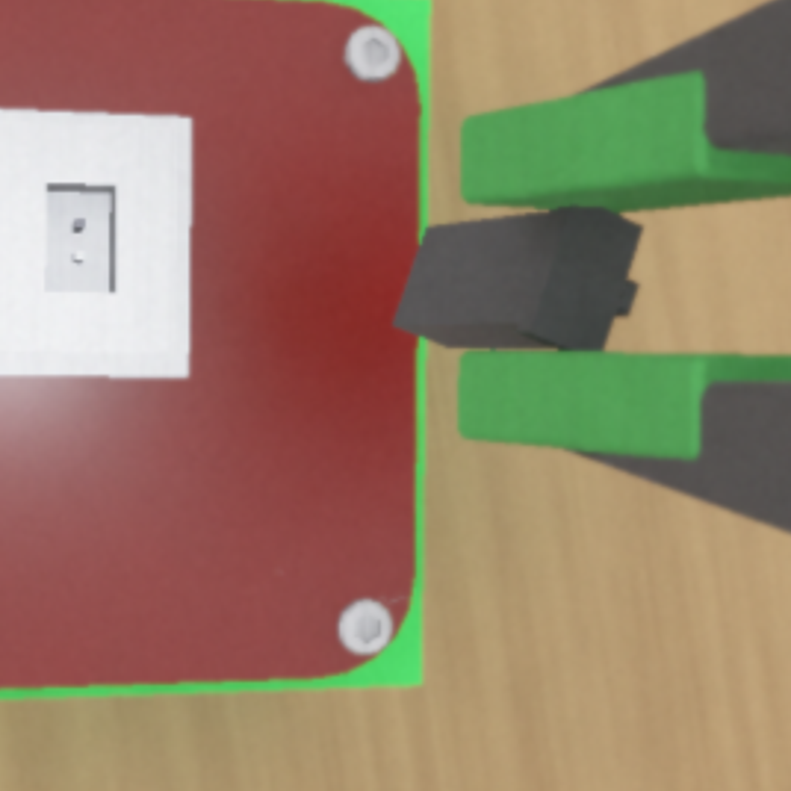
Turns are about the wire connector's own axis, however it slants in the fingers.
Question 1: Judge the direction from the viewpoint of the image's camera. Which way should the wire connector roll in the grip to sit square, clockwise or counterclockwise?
Counterclockwise

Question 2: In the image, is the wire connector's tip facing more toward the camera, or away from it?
Away

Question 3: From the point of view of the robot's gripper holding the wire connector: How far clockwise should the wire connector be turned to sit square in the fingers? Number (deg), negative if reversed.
-20
